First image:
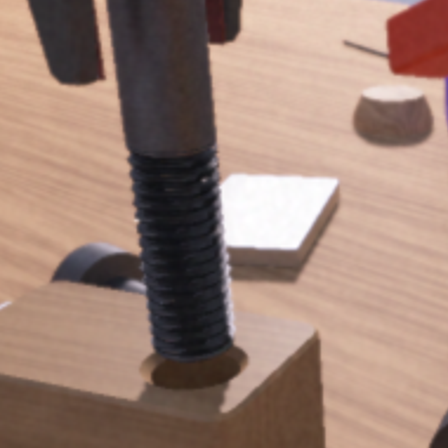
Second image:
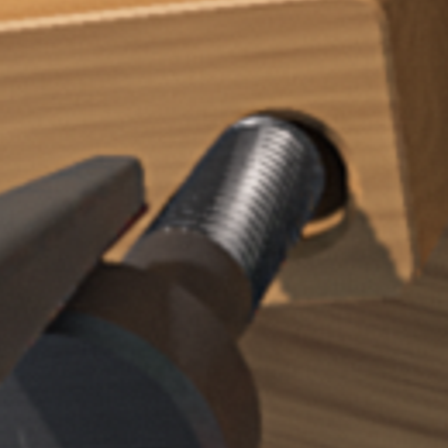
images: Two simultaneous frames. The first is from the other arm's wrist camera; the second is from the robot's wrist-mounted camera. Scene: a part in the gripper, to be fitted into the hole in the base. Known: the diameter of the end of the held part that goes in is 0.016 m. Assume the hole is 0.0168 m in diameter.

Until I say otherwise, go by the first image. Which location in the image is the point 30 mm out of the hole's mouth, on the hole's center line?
(177, 215)

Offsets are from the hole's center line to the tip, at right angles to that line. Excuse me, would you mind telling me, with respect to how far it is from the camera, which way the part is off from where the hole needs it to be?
Too far from the camera

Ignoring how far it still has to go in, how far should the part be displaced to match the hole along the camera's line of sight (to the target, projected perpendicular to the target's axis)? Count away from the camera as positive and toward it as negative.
-2.7 mm

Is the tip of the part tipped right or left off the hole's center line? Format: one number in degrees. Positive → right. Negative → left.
0

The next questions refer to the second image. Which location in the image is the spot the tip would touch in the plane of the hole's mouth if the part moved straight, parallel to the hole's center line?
(272, 167)

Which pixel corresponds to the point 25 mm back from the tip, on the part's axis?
(218, 244)

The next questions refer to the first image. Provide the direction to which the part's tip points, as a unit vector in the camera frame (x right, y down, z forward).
[-0.04, 0.86, 0.50]

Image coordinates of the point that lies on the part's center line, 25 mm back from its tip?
(180, 223)

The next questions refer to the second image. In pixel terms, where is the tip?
(266, 174)

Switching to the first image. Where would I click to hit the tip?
(194, 343)

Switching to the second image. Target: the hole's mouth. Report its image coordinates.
(284, 184)

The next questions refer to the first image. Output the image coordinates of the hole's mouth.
(194, 363)

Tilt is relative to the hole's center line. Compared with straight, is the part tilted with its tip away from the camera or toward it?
It's tilted with its tip away from the camera.

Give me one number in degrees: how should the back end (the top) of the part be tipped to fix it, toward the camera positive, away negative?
-3°

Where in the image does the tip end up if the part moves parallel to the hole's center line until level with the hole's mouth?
(195, 357)

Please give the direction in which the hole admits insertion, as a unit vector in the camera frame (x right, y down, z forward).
[-0.02, 0.89, 0.46]

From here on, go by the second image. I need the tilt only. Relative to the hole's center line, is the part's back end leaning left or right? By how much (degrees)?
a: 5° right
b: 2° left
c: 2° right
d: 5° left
c
